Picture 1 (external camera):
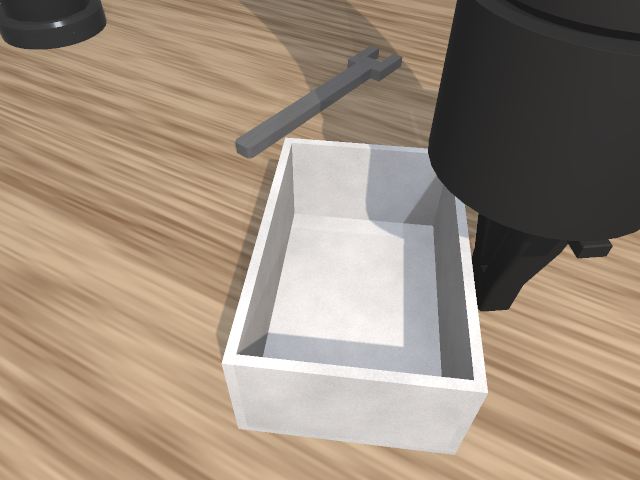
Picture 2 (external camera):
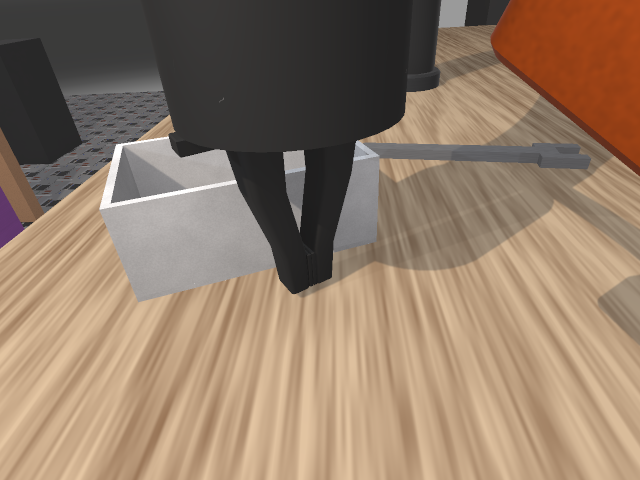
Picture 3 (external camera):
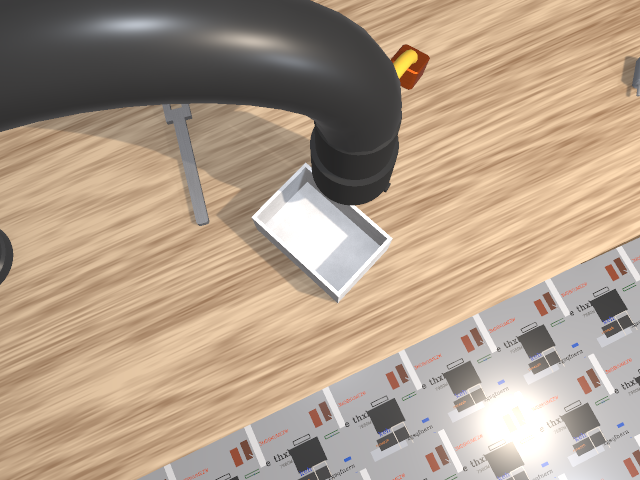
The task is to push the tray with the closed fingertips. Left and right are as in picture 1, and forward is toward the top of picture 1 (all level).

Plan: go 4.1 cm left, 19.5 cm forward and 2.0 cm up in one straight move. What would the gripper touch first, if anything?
The tray
